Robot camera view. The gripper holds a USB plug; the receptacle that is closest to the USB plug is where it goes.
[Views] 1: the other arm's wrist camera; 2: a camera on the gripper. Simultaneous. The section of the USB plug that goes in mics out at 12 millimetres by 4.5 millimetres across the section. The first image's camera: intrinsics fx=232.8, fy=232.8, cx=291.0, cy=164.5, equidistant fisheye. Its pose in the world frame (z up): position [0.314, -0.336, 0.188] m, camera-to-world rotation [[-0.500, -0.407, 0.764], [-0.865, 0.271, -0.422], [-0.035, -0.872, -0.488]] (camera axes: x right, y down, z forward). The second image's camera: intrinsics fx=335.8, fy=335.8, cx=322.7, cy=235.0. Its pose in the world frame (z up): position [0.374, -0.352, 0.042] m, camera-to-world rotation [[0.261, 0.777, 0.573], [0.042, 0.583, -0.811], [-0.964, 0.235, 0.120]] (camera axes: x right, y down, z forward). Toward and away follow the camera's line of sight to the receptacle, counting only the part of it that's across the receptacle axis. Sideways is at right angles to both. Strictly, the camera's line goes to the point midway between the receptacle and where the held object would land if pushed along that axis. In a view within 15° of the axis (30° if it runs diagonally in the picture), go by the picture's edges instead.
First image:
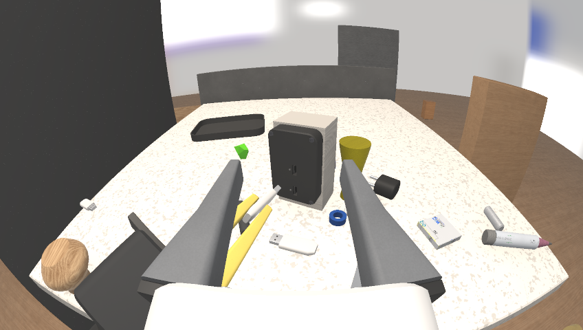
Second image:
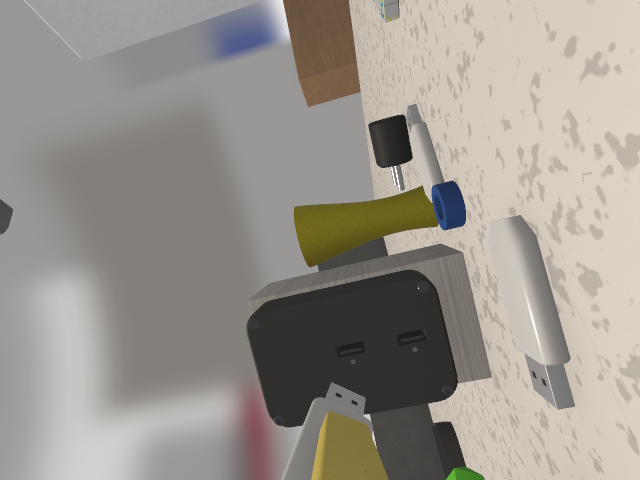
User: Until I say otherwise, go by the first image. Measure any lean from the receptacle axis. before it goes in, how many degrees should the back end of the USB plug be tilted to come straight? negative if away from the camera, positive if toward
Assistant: -5°

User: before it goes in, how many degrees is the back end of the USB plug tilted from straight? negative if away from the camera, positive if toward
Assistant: +5°

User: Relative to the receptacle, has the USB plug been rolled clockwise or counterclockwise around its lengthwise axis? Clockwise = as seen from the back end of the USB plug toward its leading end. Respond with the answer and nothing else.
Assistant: clockwise

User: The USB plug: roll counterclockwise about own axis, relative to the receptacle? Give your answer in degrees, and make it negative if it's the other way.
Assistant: -34

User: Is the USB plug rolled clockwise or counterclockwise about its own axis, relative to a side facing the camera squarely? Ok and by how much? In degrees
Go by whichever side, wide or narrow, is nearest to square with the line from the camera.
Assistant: Hard to tell from this view: probably between 13° clockwise and 15° counterclockwise. I'd look again from closer, or from another side.

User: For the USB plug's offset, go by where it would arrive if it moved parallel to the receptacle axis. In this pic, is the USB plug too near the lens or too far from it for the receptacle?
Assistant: Too near

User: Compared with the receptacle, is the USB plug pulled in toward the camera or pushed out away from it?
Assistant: Pulled in

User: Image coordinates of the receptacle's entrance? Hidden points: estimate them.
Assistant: [294, 170]

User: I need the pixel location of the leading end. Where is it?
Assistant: [276, 189]

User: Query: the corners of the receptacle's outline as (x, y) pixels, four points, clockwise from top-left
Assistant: [291, 164], [296, 165], [296, 175], [292, 174]

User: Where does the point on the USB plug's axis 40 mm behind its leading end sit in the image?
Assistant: [253, 211]

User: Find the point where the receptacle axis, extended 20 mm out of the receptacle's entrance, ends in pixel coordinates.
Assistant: [285, 179]

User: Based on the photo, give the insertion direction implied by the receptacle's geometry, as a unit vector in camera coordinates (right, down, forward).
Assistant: [0.46, -0.45, 0.77]

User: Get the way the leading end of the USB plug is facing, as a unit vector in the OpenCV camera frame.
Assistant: [0.44, -0.38, 0.81]

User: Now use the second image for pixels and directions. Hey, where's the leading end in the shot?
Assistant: [346, 395]

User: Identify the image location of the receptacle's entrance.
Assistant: [350, 349]

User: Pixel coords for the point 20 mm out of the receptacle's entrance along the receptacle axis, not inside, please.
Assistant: [348, 371]

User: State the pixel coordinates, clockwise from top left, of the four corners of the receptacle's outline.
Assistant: [334, 346], [362, 341], [365, 352], [337, 358]

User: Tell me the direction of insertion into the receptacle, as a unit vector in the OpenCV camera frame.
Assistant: [0.11, -0.07, 0.99]

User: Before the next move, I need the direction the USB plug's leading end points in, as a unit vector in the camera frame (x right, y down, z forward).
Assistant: [0.19, -0.07, 0.98]

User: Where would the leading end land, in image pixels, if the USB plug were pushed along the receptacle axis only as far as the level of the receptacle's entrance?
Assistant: [349, 347]

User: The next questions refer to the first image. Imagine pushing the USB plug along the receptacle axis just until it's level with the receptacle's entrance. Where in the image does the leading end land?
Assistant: [295, 170]

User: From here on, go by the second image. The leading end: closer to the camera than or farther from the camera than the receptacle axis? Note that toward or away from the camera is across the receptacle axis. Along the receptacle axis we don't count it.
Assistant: closer

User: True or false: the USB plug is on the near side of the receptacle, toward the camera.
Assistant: True
